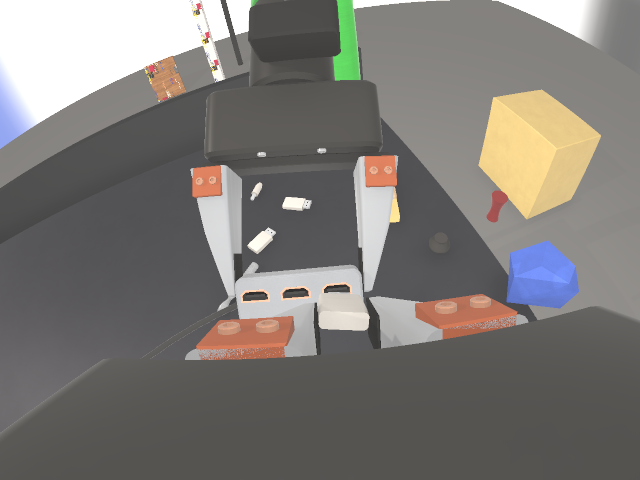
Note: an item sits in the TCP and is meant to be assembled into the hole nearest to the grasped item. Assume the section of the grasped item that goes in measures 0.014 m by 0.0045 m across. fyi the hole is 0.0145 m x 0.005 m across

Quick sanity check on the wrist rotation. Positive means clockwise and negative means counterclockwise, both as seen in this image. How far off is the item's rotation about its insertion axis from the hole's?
8°
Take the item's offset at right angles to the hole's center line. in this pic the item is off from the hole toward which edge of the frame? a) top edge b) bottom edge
a
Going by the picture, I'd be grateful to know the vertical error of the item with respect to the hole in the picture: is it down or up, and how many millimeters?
Up, 1.5 mm
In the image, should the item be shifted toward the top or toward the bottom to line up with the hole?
Toward the bottom
